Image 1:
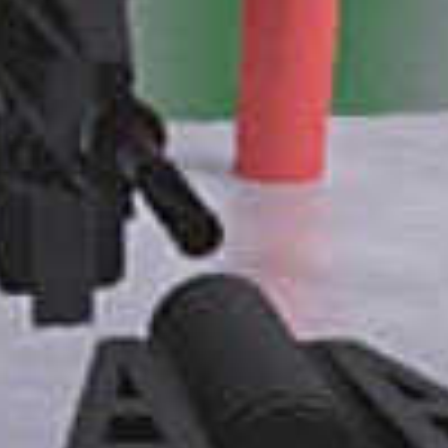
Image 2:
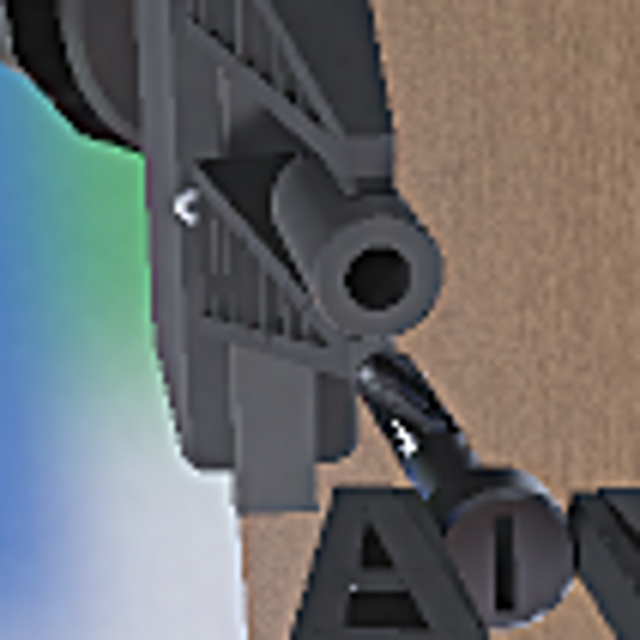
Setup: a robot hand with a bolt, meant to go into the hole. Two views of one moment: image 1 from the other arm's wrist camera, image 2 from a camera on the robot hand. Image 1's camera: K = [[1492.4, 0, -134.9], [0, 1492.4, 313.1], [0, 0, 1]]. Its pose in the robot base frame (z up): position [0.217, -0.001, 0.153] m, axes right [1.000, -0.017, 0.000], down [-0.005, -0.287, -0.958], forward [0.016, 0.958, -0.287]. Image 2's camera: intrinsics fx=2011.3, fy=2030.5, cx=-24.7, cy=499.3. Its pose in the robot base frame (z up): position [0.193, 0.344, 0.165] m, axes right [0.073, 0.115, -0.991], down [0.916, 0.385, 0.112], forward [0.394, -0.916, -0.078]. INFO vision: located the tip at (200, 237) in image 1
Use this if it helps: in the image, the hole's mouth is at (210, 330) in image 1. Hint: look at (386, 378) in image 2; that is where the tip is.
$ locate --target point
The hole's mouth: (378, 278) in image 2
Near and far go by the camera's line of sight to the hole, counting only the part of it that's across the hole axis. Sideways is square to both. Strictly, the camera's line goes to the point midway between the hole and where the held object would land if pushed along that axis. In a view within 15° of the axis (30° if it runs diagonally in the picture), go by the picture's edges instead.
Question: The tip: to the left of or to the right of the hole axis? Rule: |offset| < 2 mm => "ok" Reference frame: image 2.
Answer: Left

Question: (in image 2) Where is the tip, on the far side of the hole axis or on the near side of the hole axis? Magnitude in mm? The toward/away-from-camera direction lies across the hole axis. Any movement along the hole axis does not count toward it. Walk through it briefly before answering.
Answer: Image 2: tip at (386, 378), hole at (378, 278)
Image 1: tip at (200, 237), hole at (210, 330)
Let g be the gap along the axis, d the offset away from image 2's camera, and s the offset to the right in image 2
s ≈ -4.2 mm
In image 2 it looks 8.3 mm out along the axis: 0.35 g + 0.94 d + 0.03 s = 8.3
In image 1 it looks 10.2 mm out along the axis: 0.46 g - 0.77 d - 0.44 s = 10.2
Solving: g = 20.4 mm, d = 1.4 mm
=> Far side, 1.4 mm

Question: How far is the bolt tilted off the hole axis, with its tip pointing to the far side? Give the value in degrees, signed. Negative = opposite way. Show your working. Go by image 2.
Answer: If it were straight, the bolt would be seen about 23° from end-on
It's seen about 21° from end-on
Its back end leans 23 - 21 = 2° to the near side, so its tip points to the far side
=> +2
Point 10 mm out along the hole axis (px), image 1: (190, 294)
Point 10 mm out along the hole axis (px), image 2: (397, 308)
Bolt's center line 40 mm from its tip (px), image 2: (488, 538)
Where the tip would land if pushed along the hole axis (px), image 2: (349, 310)
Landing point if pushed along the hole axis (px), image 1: (243, 304)

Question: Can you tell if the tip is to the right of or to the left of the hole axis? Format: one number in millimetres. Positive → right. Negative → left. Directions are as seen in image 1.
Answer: +4.3

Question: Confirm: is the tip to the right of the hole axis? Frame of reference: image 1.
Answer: Yes
